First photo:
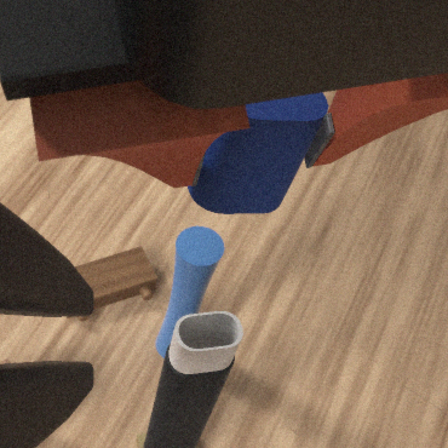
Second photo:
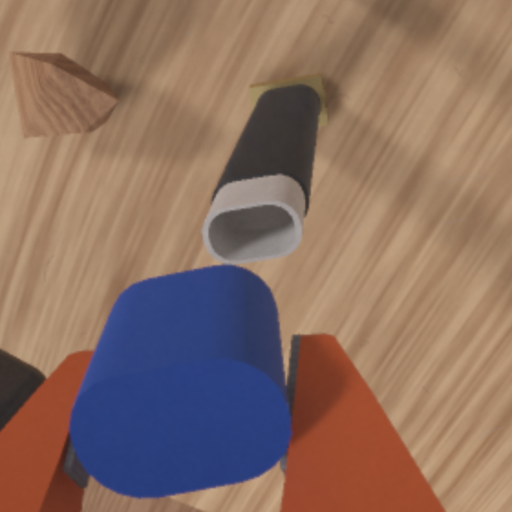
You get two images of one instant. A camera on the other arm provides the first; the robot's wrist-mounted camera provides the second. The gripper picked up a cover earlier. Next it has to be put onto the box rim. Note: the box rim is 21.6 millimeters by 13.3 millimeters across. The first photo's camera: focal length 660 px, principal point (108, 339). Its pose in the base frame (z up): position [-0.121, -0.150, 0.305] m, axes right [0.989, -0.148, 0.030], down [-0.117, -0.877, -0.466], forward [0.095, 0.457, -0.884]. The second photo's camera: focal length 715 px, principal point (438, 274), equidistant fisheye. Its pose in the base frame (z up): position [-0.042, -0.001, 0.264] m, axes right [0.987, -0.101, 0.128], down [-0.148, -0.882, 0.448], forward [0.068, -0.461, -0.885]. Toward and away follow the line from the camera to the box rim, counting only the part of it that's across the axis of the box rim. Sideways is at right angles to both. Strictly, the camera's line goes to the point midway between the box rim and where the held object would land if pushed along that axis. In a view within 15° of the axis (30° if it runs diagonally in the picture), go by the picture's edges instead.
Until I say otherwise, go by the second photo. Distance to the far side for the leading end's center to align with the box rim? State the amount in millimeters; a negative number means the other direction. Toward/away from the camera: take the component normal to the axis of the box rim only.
8.6
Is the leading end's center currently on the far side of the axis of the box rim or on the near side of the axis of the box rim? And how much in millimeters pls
8.6 mm to the near side
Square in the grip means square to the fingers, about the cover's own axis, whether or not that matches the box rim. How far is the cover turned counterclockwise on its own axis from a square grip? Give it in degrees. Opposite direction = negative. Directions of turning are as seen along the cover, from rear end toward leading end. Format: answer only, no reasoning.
1
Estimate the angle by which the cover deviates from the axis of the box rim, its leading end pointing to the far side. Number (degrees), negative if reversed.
8
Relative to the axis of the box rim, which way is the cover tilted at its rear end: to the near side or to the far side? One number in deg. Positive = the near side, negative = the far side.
8
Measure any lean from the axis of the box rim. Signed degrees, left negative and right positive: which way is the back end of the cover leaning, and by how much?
+4°
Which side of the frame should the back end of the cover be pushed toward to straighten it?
Left
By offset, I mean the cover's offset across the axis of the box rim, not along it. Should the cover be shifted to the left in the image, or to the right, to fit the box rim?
It should be shifted to the right.
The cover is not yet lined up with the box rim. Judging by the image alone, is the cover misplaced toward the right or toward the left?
Toward the left
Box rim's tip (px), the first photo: (208, 330)
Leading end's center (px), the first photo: (234, 191)
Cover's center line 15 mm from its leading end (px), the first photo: (254, 143)
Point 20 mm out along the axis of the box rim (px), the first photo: (220, 297)
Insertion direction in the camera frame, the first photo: [-0.03, 0.47, 0.88]
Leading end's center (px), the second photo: (193, 323)
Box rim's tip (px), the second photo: (251, 233)
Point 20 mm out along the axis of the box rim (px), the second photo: (240, 275)
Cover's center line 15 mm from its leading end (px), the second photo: (186, 374)
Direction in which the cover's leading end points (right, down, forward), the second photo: [-0.25, -0.35, 0.90]
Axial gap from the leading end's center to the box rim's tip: 54.4 mm
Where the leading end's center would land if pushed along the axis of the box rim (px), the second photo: (240, 189)
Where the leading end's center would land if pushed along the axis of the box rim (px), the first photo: (201, 303)
